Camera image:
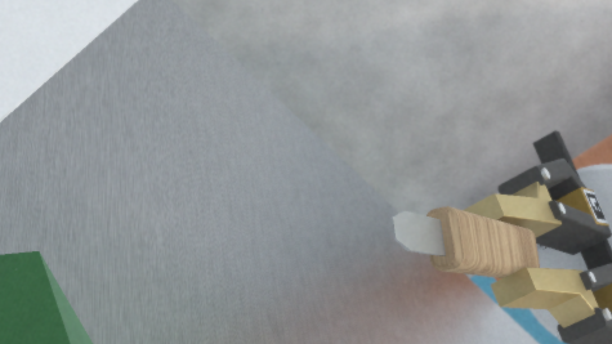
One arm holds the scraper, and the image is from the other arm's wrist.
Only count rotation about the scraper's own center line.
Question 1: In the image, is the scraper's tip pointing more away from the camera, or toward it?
toward

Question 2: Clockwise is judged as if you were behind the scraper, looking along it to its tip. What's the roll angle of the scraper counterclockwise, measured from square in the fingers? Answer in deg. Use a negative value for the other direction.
15

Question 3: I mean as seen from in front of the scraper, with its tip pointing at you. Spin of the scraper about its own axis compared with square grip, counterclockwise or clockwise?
clockwise
